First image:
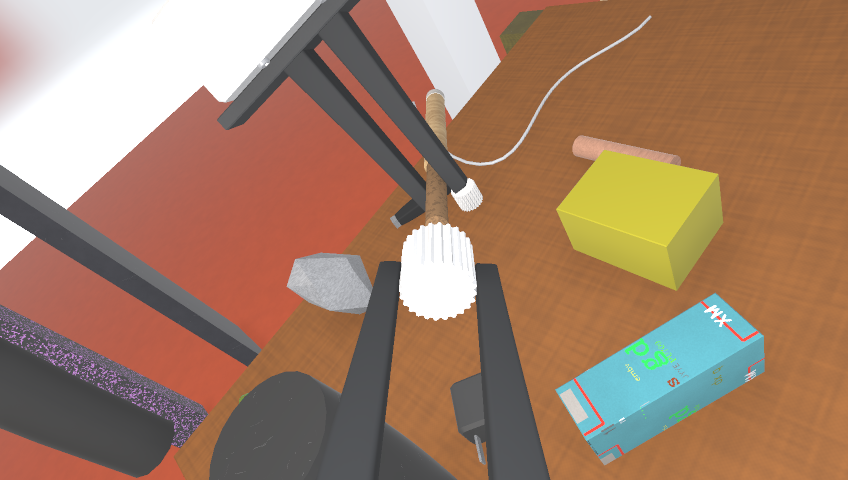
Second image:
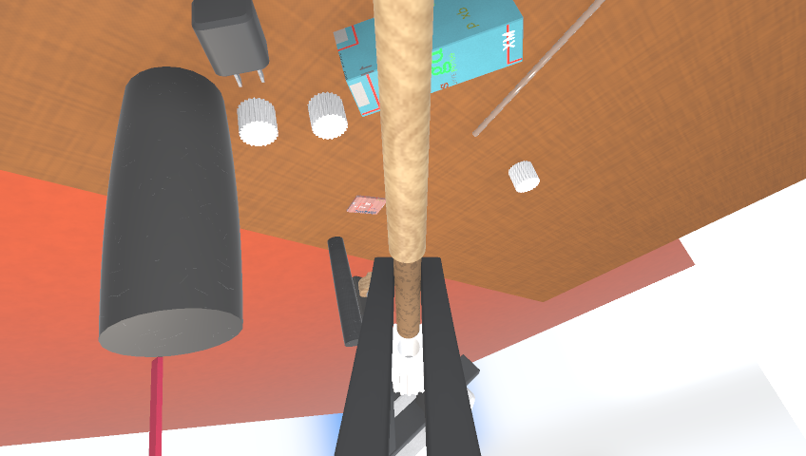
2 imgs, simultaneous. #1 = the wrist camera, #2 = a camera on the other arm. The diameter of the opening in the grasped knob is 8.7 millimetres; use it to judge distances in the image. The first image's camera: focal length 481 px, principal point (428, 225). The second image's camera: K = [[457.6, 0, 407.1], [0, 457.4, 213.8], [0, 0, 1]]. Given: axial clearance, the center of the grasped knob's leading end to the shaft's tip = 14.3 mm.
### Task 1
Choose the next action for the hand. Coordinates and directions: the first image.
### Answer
It's lined up and straight, so slide it straight on.
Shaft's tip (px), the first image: (436, 227)
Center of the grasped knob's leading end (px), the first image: (437, 251)
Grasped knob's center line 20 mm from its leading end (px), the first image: (438, 291)
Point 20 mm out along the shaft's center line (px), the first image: (437, 262)
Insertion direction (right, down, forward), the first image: [0.01, -0.55, 0.83]
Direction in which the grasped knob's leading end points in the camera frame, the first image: [0.01, -0.56, 0.83]
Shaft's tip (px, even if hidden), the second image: (408, 329)
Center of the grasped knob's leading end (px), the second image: (408, 347)
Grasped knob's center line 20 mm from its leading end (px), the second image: (409, 368)
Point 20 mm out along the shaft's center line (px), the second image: (408, 353)
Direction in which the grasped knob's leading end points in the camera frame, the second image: [-0.01, -0.67, -0.74]
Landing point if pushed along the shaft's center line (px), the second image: (408, 329)
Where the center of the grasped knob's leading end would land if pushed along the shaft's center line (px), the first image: (437, 227)
